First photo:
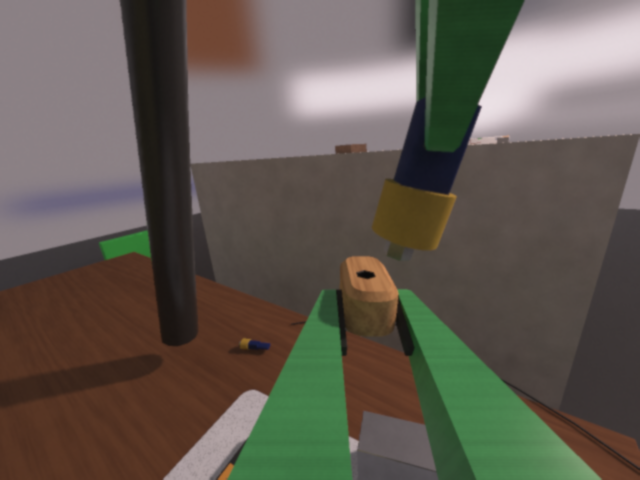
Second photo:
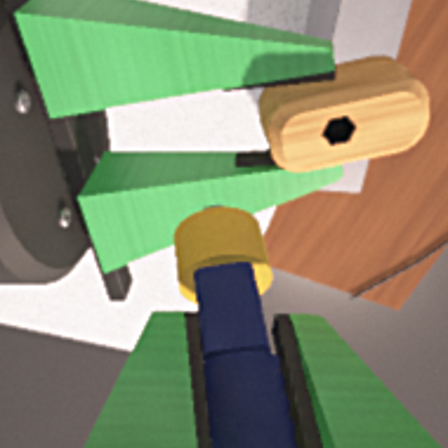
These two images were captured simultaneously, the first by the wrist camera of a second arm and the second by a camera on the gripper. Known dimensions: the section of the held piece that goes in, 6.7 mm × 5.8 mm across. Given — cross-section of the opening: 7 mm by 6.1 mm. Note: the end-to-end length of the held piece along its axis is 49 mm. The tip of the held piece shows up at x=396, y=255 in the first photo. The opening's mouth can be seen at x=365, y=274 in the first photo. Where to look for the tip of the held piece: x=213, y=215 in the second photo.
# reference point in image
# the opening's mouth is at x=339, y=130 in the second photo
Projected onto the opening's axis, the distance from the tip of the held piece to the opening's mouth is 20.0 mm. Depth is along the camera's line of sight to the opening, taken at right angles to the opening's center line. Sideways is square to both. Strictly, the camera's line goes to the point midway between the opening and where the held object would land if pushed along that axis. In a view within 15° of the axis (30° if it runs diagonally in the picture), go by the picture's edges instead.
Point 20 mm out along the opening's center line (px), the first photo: x=369, y=222
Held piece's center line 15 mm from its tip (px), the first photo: x=417, y=194
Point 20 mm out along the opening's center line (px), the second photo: x=369, y=178
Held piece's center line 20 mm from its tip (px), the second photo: x=227, y=298
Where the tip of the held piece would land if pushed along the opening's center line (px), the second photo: x=203, y=164
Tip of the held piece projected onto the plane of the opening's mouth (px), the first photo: x=389, y=326

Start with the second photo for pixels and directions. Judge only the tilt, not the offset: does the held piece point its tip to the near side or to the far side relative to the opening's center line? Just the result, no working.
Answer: Near side

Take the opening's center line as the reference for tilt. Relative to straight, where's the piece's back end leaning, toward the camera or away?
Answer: It's leaning away from the camera.

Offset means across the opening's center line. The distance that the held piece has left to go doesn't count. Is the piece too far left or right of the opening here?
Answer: left

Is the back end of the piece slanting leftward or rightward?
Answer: It slants leftward.

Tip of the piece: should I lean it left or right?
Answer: Left.

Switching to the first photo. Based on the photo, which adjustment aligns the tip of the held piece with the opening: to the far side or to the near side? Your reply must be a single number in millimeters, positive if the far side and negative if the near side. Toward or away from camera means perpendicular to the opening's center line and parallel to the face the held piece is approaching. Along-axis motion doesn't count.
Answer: 29.0
